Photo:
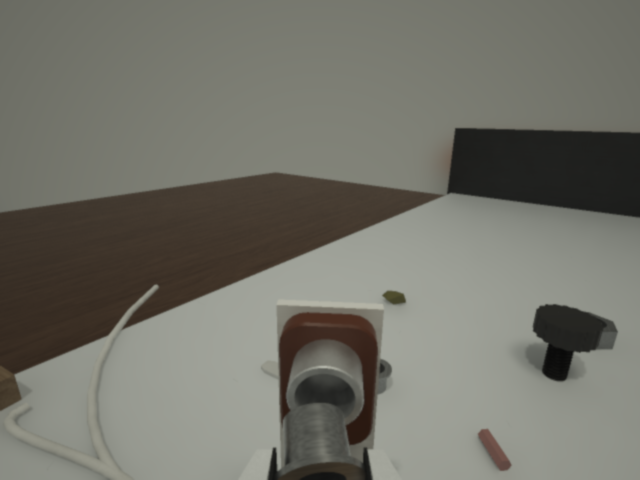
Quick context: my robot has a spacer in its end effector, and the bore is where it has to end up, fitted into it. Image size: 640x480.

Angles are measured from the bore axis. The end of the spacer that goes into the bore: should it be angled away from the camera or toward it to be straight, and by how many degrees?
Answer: Away from the camera, 17°
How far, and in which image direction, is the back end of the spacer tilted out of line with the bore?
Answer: 12° to the right
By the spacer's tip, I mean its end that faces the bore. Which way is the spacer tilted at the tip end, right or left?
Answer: Left
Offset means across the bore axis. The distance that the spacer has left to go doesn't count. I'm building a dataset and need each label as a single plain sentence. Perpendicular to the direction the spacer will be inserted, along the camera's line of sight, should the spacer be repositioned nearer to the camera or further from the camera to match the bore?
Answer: It should be repositioned nearer to the camera.
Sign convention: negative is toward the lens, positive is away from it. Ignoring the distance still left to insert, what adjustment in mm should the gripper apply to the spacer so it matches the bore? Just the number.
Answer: -5
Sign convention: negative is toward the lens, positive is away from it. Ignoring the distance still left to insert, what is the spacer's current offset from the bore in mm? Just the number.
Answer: 5
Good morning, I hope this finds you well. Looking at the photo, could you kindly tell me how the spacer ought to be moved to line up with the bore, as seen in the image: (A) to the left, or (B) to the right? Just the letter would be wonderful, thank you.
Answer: B
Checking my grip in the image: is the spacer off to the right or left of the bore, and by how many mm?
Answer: Left, 3 mm
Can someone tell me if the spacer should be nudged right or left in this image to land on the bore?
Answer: It should be nudged right.
